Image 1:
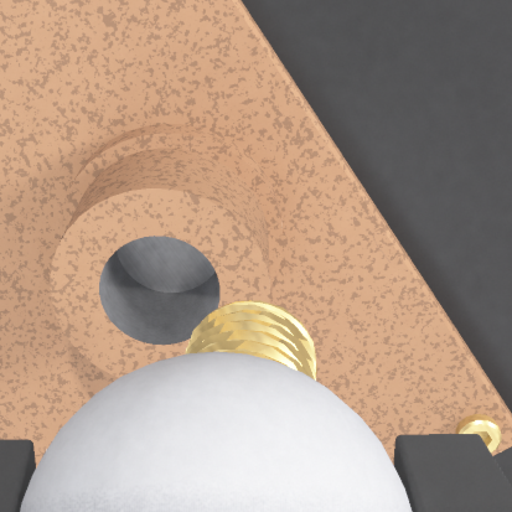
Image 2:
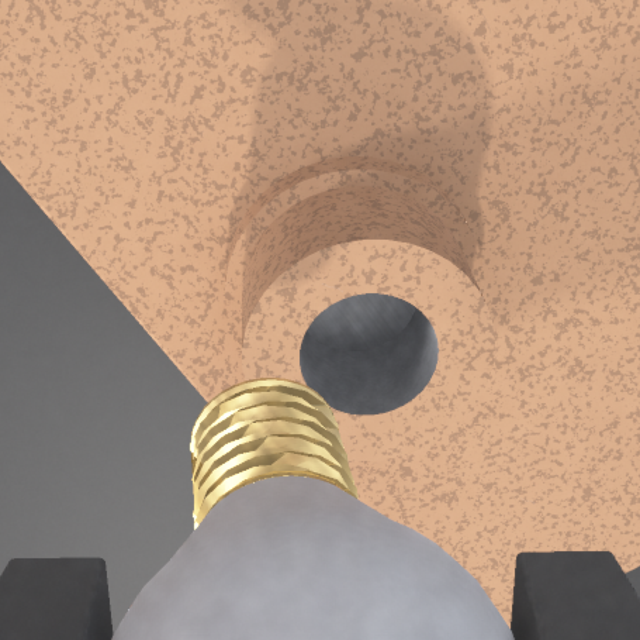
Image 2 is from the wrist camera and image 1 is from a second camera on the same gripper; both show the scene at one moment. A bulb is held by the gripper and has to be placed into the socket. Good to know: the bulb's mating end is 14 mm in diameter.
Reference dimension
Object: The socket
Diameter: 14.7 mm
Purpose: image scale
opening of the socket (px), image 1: (159, 291)
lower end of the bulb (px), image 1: (252, 357)
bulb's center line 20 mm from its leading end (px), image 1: (232, 466)
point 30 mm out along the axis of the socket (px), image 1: (127, 444)
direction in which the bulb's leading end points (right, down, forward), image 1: [0.13, -0.27, 0.95]
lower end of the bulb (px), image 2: (264, 435)
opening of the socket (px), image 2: (369, 356)
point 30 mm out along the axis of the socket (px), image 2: (410, 547)
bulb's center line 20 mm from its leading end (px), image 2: (291, 601)
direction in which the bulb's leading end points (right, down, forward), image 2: [-0.14, -0.48, 0.87]
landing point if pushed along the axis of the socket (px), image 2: (261, 357)
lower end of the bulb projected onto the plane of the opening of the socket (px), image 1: (252, 295)

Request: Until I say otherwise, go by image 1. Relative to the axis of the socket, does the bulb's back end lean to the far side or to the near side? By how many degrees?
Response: near side, 3.5°

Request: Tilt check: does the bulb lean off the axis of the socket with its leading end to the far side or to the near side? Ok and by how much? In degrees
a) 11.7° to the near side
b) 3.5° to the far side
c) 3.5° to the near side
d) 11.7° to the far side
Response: b

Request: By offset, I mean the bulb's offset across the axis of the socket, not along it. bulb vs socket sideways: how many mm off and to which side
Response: 11.2 mm, right

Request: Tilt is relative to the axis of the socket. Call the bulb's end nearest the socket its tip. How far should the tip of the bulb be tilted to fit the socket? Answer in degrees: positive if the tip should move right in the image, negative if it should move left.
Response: -5.2°

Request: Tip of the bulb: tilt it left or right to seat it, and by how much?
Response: Left by 5.2°
